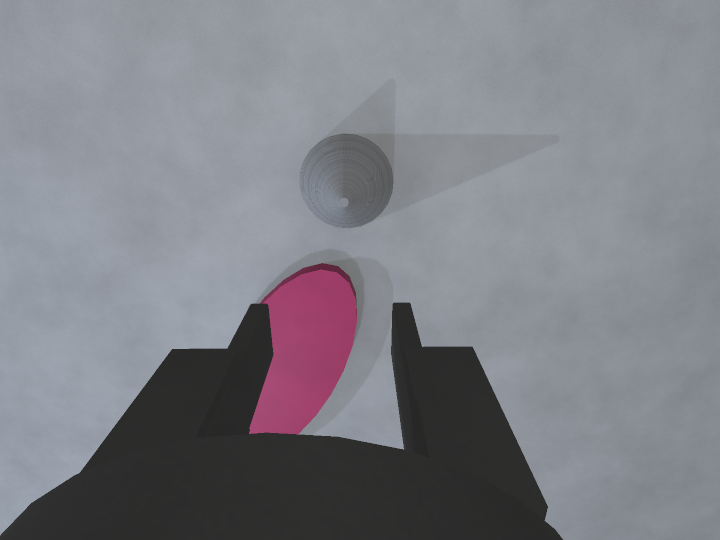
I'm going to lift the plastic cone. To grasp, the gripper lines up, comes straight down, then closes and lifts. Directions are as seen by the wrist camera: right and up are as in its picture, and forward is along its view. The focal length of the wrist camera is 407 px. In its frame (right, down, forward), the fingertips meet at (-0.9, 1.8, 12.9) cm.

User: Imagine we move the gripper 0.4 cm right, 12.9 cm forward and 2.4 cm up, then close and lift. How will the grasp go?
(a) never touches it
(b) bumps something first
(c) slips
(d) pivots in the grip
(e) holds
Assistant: a

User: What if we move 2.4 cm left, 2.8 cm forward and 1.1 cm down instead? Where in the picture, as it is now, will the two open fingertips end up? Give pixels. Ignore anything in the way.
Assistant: (225, 347) and (324, 346)

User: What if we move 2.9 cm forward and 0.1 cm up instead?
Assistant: (287, 314) and (385, 313)

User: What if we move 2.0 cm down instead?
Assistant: (271, 390) and (391, 389)

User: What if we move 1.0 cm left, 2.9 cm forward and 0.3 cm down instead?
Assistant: (262, 325) and (359, 324)
